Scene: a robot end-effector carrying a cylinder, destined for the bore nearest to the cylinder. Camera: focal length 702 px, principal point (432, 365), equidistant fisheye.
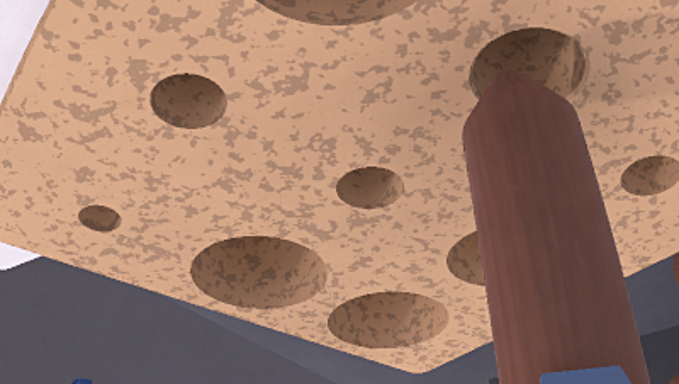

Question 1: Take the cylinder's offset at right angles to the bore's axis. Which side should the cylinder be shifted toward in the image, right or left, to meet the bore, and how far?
Right, 5 mm
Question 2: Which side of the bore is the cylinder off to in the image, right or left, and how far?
Left, 5 mm
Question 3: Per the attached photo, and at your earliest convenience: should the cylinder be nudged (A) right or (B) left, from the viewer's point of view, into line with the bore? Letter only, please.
A
